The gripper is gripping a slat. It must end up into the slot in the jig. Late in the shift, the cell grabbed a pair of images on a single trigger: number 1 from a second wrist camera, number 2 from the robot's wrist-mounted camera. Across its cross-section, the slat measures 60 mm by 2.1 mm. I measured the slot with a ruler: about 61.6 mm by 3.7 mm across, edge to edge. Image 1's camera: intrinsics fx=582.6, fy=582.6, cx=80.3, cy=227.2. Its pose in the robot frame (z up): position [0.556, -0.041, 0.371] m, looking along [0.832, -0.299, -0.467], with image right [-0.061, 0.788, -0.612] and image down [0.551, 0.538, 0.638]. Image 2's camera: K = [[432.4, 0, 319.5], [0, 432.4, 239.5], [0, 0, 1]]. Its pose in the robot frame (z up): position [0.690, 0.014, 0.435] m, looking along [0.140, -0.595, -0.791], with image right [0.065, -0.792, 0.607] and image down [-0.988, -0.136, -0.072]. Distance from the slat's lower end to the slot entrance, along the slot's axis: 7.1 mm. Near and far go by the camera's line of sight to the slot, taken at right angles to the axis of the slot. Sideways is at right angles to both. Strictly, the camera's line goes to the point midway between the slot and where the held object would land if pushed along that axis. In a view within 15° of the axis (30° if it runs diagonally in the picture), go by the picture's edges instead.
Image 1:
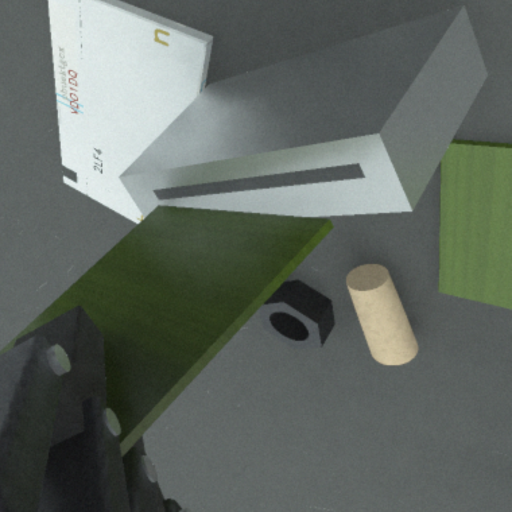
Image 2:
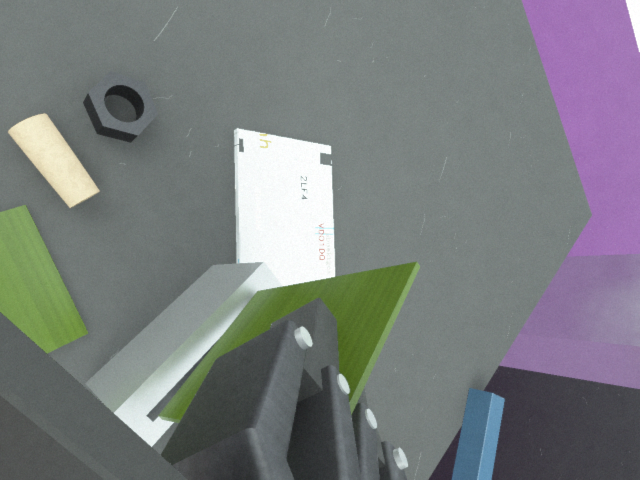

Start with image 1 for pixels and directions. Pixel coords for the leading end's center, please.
(230, 213)

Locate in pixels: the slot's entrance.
(241, 184)

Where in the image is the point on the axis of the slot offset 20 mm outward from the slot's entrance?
(199, 237)

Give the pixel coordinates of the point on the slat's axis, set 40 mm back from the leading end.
(117, 325)

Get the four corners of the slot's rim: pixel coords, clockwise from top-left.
(152, 190), (359, 163), (365, 177), (158, 200)

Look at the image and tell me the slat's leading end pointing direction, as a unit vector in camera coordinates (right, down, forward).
[0.71, -0.63, 0.30]

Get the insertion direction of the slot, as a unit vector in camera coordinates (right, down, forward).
[0.61, -0.64, 0.47]

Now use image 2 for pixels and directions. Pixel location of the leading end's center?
(215, 347)

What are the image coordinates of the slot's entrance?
(211, 352)

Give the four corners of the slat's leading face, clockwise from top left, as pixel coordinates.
(256, 291), (259, 295), (163, 418), (158, 414)

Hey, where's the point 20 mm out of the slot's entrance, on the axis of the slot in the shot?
(234, 360)

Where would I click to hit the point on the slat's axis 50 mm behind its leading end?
(306, 343)

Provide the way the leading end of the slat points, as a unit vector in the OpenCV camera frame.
[-0.71, 0.19, 0.68]

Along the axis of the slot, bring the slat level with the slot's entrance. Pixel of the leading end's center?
(207, 345)

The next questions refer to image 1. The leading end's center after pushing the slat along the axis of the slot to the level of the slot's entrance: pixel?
(244, 195)

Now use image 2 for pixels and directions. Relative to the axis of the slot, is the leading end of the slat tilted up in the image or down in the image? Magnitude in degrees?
Down, 10°

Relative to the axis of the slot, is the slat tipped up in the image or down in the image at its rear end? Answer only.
Up

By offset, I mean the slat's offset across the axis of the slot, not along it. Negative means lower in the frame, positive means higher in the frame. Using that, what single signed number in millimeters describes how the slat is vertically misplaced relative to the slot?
+2.1 mm

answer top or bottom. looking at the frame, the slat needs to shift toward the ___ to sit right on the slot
bottom

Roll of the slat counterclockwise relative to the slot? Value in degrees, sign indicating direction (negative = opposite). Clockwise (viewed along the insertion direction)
1

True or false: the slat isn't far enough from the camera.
True

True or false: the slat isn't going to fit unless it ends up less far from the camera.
False

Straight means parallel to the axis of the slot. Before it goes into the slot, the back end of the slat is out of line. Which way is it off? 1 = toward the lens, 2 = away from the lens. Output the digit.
2

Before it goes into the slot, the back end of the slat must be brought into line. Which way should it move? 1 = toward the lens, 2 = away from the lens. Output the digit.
1
